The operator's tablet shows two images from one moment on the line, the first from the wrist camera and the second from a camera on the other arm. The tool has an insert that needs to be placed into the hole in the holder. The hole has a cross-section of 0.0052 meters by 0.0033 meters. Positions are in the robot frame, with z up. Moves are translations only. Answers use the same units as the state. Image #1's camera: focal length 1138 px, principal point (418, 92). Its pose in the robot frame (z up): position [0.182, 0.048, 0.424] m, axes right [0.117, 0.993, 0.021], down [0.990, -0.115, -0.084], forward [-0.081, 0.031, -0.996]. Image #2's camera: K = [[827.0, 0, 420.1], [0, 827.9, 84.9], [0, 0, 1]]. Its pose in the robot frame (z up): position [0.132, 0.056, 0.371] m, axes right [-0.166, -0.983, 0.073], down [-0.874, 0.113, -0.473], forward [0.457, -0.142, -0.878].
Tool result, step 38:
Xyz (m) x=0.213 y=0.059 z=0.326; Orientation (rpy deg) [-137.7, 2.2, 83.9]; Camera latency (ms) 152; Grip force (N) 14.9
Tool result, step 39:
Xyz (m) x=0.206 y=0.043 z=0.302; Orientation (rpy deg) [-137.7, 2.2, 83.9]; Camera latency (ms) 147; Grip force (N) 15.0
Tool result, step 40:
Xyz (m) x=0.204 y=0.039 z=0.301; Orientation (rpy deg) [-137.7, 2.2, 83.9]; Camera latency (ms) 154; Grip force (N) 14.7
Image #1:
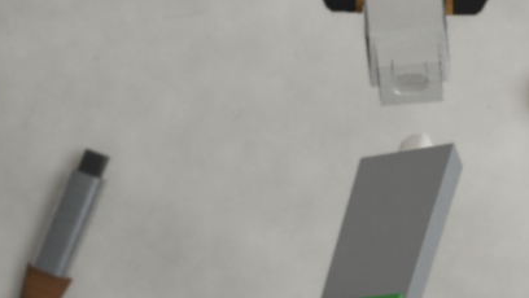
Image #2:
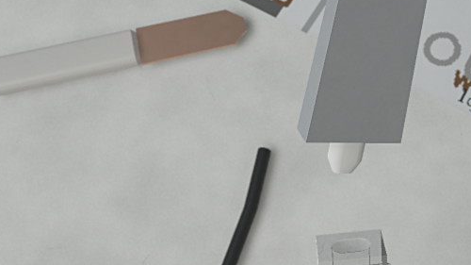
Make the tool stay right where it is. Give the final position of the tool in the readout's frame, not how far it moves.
x=0.204 y=0.039 z=0.301
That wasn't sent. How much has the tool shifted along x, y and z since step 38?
x=-0.009 y=-0.020 z=-0.025
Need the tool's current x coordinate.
0.204 m
